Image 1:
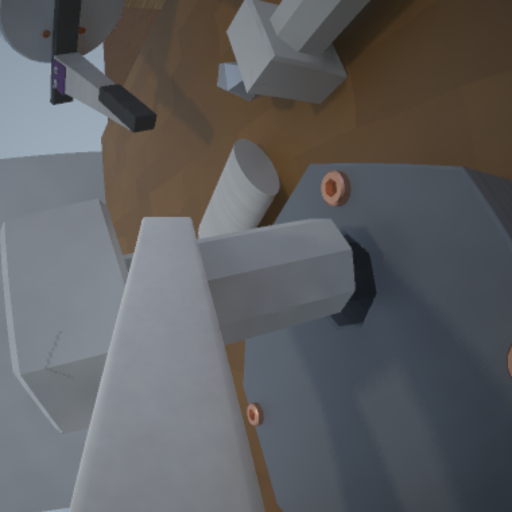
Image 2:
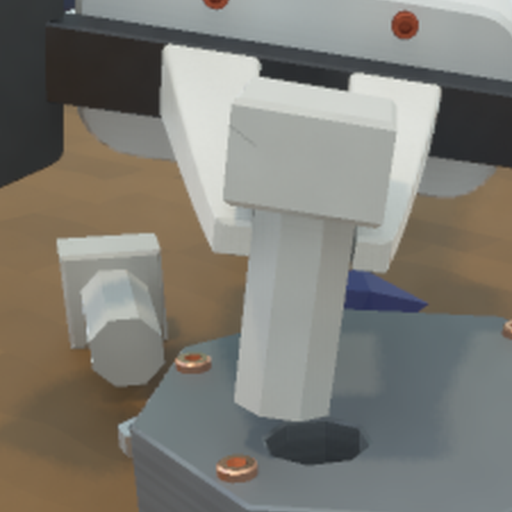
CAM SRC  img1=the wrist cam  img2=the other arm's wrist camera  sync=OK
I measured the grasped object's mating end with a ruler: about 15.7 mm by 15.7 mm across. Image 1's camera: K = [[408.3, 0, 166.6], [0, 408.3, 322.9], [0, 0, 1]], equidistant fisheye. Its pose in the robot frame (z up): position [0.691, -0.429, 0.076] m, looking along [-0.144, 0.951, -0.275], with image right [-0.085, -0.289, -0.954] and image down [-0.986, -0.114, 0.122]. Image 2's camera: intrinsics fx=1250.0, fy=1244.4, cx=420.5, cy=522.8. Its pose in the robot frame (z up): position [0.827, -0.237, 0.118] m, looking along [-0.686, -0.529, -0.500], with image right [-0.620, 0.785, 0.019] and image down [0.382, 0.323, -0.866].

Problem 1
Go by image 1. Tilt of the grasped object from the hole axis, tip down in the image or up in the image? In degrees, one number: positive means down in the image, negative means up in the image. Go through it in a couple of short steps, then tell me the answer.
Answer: Tip at (325,264)
30 mm back along its center line: (156,304)
If it were straight, that would be at (155,278)
The difference has a component of 25.8 px down in the image
At about 6.92 px/mm, that's 25.8 / 6.92 = 3.7 mm
Its rear end leans asin(3.7 / 30) = 7° that way, so its tip points up in the image
Final answer: -7
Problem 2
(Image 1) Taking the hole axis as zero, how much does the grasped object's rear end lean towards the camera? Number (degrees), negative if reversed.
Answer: -5
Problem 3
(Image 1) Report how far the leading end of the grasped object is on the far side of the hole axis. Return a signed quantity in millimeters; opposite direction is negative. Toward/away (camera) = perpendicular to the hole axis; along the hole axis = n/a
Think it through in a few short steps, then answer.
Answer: Image 1: tip at (325,264), hole at (341,281)
Image 2: tip at (282,401), hole at (317,440)
Let g be the gap along the axis, d the offset away from image 1's camera, and s the offset downward in image 1
s ≈ -3.3 mm
In image 1 it looks 2.4 mm out along the axis: 0.76 g + 0.65 d + 0.02 s = 2.4
In image 2 it looks 6.6 mm out along the axis: 0.9 g - 0.28 d + 0.34 s = 6.6
Solving: g = 7.2 mm, d = -4.6 mm
Final answer: -4.6
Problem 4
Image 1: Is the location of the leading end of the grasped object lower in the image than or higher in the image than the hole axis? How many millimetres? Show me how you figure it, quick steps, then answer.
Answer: Tip at (325,264), hole at (341,281)
Gap along the axis ≈ 7.2 mm
Pushed straight in, it lands at (355,262)
Its miss has a component of 17.8 px up in the image
Scale that way ≈ 5.41 px/mm
Offset = 17.8 / 5.41 = 3.3 mm
Final answer: higher, 3.3 mm
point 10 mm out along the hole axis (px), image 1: (299,285)
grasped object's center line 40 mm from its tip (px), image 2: (312,162)
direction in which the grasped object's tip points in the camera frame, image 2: [-0.16, 0.88, 0.45]
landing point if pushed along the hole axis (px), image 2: (284,439)
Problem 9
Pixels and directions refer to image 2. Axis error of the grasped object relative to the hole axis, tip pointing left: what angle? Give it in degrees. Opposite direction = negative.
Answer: 8
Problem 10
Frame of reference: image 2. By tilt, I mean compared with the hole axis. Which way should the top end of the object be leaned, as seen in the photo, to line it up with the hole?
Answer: Left
